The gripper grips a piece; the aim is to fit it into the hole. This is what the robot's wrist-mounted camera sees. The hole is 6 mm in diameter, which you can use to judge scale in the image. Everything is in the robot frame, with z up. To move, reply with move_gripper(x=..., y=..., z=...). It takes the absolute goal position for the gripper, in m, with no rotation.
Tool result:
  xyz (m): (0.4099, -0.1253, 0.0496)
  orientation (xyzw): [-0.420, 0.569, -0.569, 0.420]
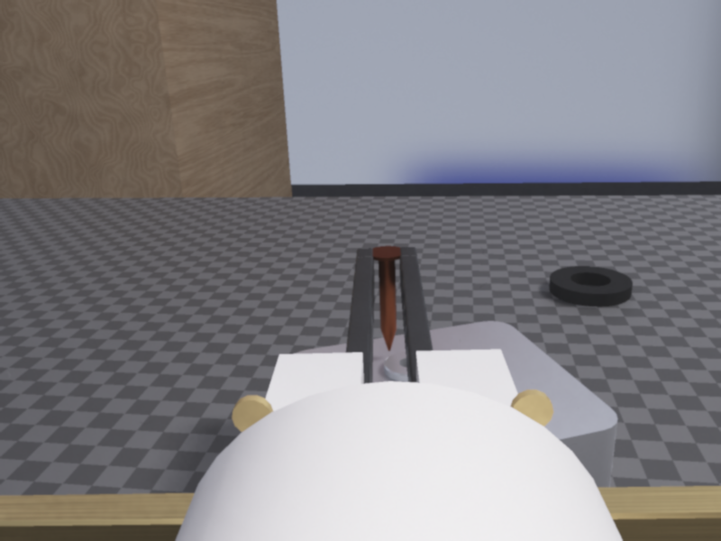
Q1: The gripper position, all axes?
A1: (0.4099, -0.1253, 0.0496)
